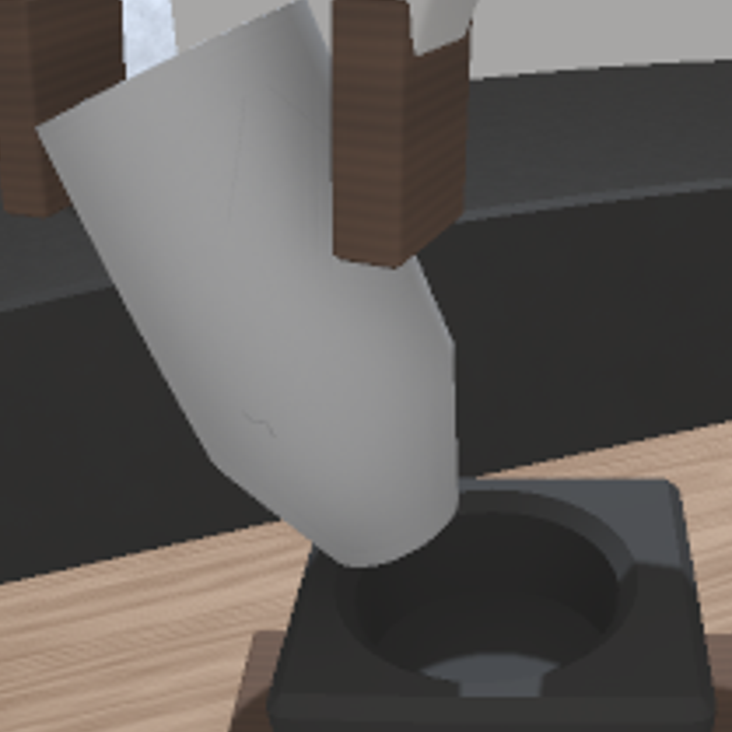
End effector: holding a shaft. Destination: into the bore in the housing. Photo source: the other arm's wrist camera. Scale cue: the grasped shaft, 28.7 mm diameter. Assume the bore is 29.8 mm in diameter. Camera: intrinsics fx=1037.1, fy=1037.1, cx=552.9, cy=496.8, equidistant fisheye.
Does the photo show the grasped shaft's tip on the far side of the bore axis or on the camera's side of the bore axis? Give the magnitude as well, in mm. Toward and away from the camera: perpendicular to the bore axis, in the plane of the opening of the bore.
Far side, 6.6 mm
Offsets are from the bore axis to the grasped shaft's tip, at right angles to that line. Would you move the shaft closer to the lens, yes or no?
Yes
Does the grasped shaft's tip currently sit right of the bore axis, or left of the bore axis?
Left
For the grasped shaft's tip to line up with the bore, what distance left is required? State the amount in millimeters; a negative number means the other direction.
-9.9
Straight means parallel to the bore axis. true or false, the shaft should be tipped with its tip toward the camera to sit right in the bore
false
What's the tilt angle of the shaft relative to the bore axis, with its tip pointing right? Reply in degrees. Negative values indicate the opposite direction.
18.7
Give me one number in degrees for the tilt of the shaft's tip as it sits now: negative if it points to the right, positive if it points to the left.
-18.7°
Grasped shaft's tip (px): [393, 521]
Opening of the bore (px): [485, 575]
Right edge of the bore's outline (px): [617, 563]
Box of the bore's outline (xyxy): [352, 499, 619, 667]
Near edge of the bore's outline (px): [498, 667]
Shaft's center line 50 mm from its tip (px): [194, 114]
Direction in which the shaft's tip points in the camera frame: [0.33, 0.79, 0.51]
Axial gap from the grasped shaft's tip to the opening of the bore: 3.6 mm
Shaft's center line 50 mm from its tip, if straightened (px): [354, 78]
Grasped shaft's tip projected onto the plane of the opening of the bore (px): [395, 546]
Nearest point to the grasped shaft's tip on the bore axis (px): [484, 549]
